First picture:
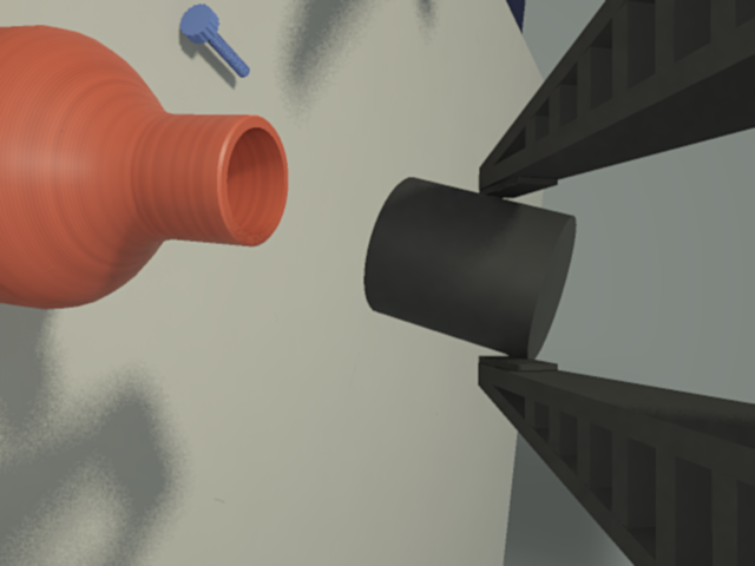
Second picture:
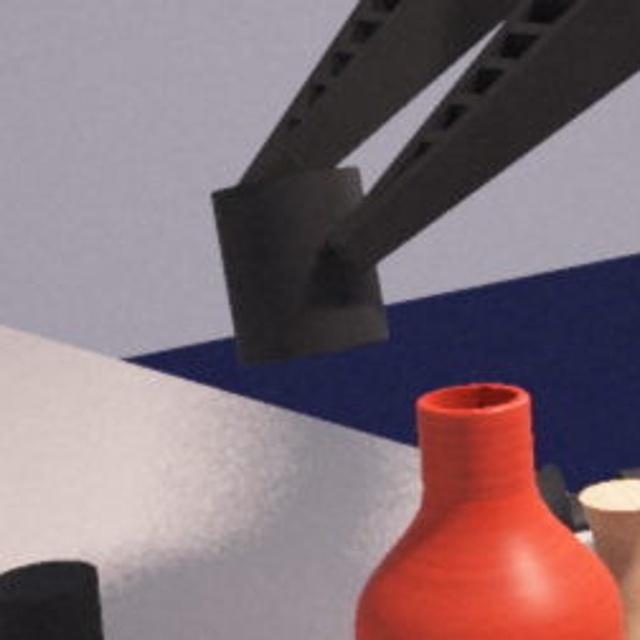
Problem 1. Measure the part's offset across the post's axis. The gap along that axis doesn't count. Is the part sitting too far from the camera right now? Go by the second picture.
No
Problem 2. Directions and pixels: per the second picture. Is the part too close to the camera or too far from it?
Too close
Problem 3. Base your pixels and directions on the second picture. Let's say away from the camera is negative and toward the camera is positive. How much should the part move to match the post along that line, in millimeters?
-12.1 mm
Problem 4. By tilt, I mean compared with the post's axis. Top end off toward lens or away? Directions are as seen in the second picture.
away
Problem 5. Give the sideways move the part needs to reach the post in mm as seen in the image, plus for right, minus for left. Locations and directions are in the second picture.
+28.5 mm
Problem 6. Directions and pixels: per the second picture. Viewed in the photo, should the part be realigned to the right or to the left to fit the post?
Right
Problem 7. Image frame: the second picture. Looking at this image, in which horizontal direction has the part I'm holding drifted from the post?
To the left.
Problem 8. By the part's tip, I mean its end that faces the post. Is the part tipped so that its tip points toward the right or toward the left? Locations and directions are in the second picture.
Its tip points toward the right.
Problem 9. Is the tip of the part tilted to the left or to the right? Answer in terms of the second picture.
The tip is tilted to the right.
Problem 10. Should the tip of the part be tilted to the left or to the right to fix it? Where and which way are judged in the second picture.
The tip should be tilted to the left.
